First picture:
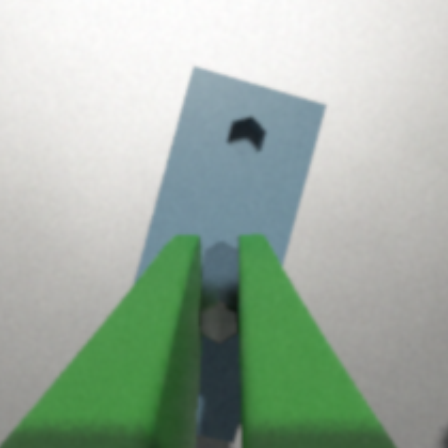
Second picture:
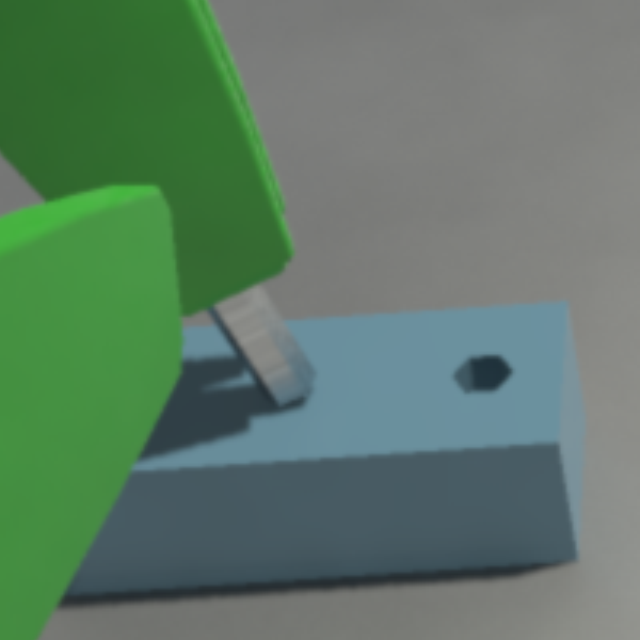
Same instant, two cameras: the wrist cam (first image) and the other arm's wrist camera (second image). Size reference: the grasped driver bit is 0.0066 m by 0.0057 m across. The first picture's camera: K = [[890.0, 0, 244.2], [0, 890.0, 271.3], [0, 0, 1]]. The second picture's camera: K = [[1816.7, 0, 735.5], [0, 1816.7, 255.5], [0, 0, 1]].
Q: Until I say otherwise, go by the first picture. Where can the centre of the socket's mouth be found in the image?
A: (246, 136)
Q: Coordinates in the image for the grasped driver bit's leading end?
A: (221, 257)
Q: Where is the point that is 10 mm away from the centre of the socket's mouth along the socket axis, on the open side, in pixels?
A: (253, 130)
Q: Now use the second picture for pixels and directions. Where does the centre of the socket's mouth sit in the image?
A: (482, 373)
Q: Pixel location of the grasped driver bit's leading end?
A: (292, 388)
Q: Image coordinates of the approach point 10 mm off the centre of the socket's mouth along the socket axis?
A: (469, 308)
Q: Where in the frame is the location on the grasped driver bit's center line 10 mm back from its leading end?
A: (252, 326)
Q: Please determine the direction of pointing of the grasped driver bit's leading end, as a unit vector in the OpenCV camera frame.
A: [0.32, 0.76, 0.57]
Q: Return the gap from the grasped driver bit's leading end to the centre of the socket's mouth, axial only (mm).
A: 0.9
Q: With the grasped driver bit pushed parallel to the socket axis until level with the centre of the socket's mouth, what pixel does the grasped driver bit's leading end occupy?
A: (294, 394)
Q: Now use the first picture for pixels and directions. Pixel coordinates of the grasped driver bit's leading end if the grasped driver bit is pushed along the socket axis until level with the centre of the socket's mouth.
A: (221, 257)
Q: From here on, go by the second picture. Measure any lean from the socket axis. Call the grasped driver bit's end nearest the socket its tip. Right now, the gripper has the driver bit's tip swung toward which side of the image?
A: Right
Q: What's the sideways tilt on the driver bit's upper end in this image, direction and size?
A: Left, 14°
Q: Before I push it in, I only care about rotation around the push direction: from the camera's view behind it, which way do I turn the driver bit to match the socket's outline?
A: Clockwise
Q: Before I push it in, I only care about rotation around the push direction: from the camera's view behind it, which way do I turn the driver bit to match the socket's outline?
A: Clockwise
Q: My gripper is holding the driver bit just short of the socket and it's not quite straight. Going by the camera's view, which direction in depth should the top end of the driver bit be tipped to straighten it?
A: Toward the camera
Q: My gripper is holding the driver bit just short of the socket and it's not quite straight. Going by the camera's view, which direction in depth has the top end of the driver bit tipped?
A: Away from the camera
